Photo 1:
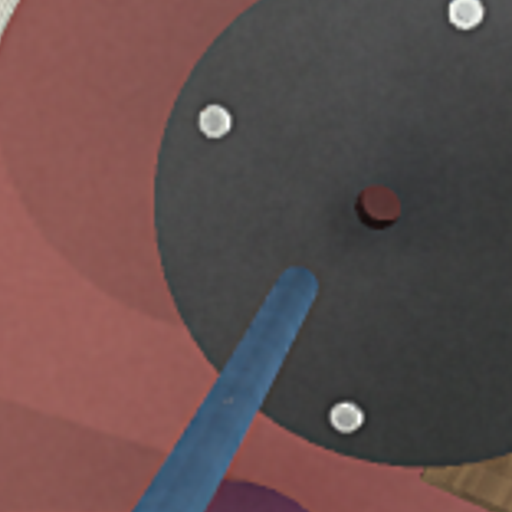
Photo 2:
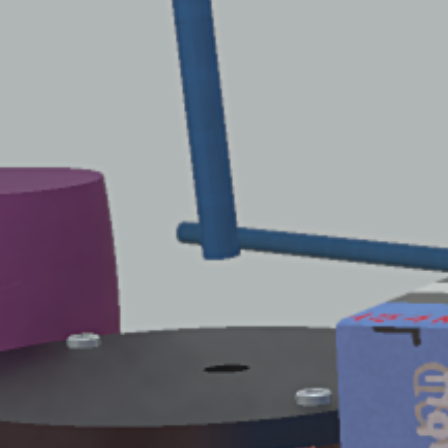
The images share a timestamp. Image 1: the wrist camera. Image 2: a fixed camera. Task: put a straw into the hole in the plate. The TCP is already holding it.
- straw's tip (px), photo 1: (297, 286)
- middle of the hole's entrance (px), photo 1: (377, 207)
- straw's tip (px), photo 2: (221, 255)
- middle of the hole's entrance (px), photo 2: (226, 368)
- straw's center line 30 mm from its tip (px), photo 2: (199, 72)
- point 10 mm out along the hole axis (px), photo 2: (223, 306)
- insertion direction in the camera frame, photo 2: [0.04, 0.99, 0.17]
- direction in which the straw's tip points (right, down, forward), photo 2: [0.11, 0.96, 0.25]
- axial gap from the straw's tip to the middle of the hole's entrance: 16.4 mm
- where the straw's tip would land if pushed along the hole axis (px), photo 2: (226, 356)
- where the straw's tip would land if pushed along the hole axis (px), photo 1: (325, 252)
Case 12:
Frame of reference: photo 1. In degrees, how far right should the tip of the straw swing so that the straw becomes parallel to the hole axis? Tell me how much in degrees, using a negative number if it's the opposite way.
+6
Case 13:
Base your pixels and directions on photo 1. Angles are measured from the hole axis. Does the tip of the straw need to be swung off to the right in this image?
Yes.
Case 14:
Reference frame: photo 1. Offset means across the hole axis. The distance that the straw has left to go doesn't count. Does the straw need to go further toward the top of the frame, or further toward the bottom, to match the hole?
Further toward the top
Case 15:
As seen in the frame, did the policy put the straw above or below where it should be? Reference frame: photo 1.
Below
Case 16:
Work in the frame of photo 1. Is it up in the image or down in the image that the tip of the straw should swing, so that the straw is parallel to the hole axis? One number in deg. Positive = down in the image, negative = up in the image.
-1
